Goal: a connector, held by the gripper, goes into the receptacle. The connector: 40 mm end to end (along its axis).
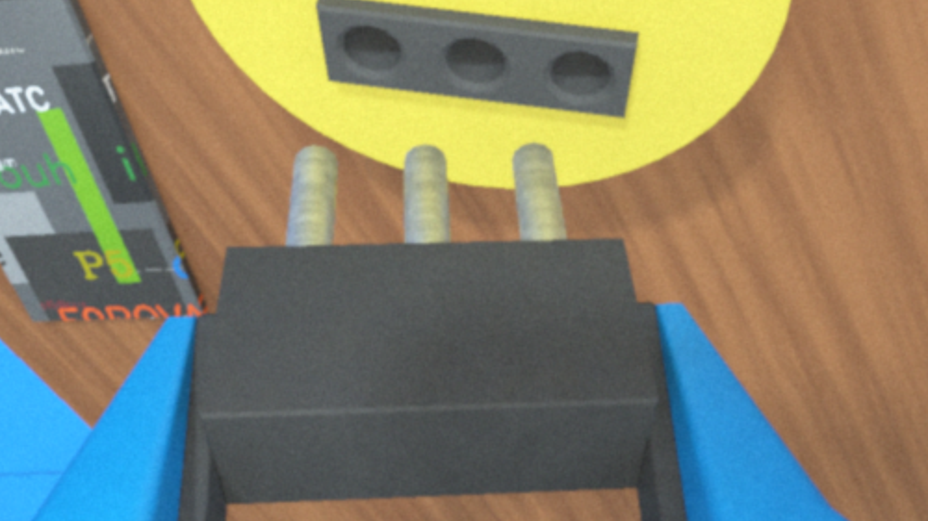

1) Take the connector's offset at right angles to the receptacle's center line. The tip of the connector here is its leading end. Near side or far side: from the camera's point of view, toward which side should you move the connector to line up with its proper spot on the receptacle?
Near side
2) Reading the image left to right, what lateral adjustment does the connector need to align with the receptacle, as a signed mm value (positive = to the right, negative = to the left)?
+3 mm
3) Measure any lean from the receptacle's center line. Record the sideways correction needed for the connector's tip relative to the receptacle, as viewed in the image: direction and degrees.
Right, 9.7°
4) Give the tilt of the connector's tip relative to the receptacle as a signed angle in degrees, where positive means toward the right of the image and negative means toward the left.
-9.7°
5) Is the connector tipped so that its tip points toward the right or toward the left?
Its tip points toward the left.
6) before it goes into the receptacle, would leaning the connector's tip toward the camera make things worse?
no
